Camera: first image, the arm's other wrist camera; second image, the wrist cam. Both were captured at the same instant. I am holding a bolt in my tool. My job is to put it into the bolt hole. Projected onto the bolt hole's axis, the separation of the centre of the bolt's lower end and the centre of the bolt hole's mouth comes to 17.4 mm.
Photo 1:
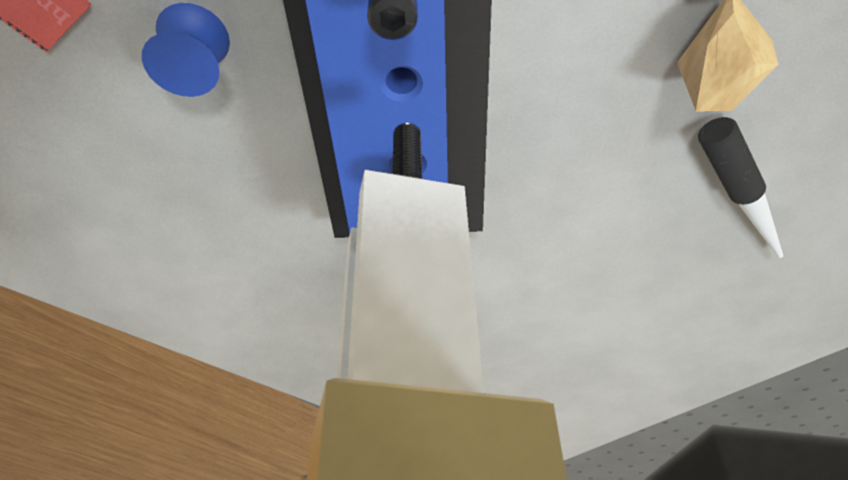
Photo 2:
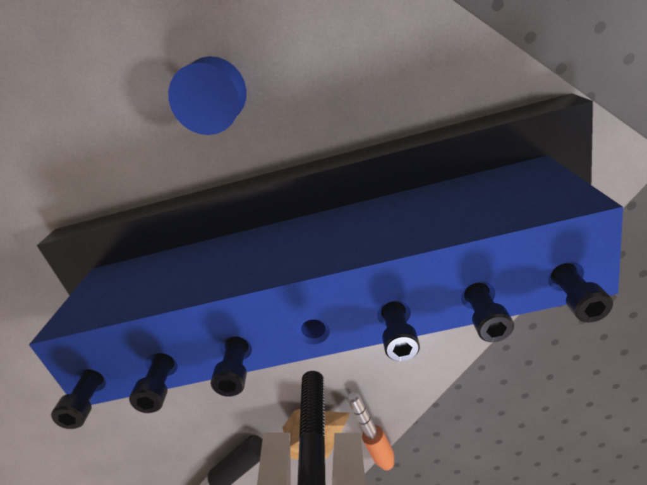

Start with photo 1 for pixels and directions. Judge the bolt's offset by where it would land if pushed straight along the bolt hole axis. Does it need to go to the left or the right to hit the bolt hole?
left
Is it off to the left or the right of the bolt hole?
right
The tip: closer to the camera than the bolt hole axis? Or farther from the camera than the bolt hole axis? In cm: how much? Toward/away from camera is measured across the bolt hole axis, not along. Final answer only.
0.0 cm
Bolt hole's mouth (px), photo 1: (401,83)
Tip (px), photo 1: (407,133)
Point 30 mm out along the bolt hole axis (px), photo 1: (401,173)
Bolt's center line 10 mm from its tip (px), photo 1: (407,165)
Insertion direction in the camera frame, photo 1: [-0.02, -0.74, 0.68]
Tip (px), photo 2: (312,378)
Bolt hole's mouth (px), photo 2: (313,331)
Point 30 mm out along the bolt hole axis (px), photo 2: (312,414)
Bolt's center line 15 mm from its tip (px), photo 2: (312,425)
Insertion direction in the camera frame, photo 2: [-0.01, -0.48, 0.88]
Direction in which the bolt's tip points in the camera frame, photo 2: [-0.01, -0.48, 0.88]
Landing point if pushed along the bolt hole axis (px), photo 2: (313,334)
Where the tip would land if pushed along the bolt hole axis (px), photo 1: (406,84)
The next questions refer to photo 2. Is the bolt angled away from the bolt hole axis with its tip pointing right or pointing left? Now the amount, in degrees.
0°
